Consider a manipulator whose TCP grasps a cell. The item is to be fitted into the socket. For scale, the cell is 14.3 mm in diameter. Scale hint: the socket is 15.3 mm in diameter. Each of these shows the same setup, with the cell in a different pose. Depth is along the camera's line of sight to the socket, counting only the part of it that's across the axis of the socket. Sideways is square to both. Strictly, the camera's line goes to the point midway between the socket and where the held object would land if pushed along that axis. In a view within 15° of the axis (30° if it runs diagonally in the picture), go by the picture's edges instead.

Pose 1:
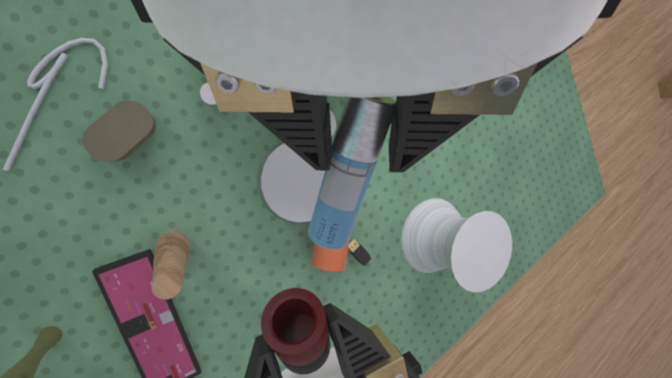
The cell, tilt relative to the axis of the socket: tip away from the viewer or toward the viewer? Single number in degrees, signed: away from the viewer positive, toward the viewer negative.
-18
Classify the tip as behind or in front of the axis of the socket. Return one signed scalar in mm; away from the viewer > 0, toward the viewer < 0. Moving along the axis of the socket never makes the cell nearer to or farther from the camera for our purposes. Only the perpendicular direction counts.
18.1
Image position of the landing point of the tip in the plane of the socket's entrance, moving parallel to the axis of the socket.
(330,260)

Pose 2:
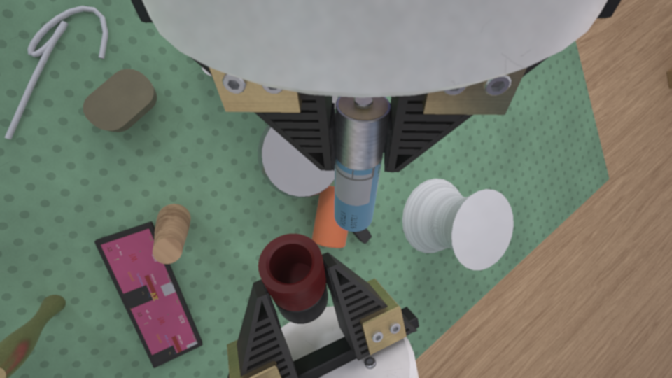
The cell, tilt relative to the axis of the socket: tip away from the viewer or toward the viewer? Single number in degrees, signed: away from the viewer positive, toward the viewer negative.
-2
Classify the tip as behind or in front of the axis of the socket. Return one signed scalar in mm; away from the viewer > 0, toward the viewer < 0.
13.4
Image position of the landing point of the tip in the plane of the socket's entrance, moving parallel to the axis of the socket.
(353,219)

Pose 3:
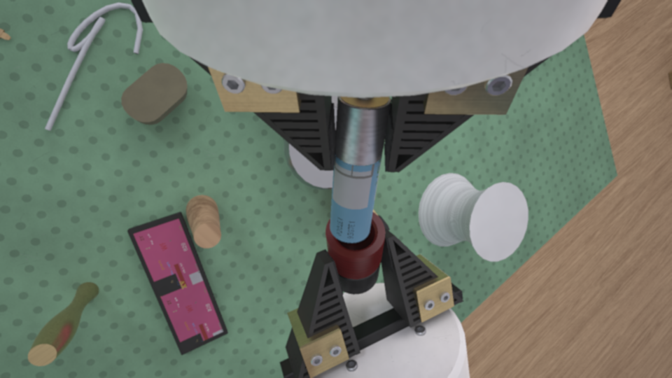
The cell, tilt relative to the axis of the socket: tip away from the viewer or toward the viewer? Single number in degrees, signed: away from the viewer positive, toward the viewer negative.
-14
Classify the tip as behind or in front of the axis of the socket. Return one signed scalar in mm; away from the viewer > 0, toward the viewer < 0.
-2.7
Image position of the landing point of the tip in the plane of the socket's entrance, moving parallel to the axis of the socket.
(349,237)

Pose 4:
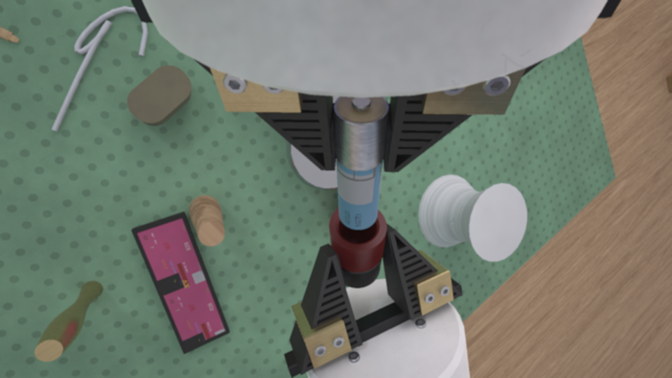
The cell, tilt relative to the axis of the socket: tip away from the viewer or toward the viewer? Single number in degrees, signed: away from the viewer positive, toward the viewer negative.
0
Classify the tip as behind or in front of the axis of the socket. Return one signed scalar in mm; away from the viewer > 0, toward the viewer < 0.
0.0
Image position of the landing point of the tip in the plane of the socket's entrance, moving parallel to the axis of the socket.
(357,225)

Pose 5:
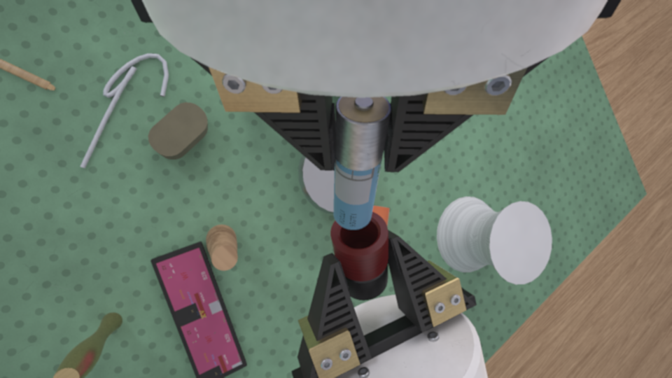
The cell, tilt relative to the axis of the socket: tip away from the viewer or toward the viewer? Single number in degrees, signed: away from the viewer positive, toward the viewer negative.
6
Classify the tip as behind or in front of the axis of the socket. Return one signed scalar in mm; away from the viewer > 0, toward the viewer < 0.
1.0
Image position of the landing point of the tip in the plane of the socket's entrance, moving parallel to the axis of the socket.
(354,229)

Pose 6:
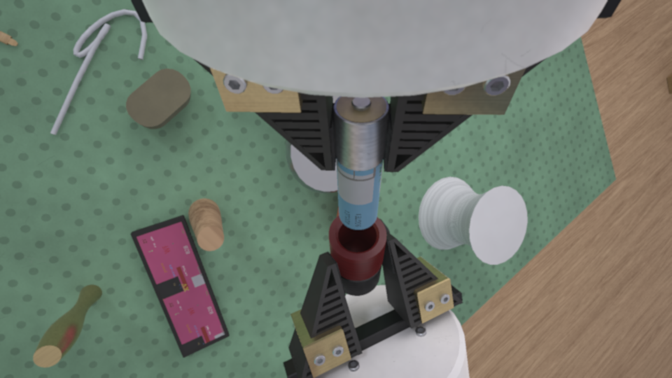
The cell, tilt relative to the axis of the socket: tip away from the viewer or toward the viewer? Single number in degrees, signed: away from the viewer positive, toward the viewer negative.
0
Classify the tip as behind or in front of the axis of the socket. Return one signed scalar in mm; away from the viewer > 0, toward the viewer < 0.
3.1
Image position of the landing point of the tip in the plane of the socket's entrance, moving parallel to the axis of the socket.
(357,226)

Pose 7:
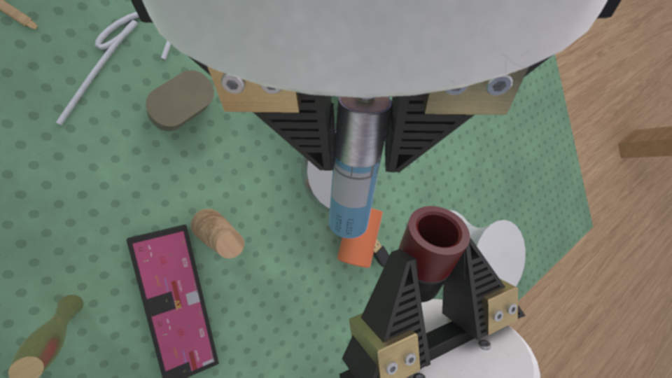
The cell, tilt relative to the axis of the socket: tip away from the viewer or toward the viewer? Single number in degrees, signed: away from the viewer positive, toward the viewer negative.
-2
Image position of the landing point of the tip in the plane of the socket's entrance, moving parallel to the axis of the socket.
(348,224)

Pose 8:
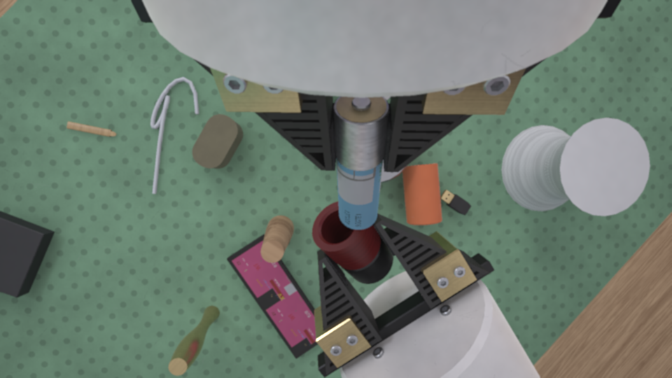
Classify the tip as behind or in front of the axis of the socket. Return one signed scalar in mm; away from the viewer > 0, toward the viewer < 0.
-6.4
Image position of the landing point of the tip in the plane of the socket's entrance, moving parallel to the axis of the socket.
(362,219)
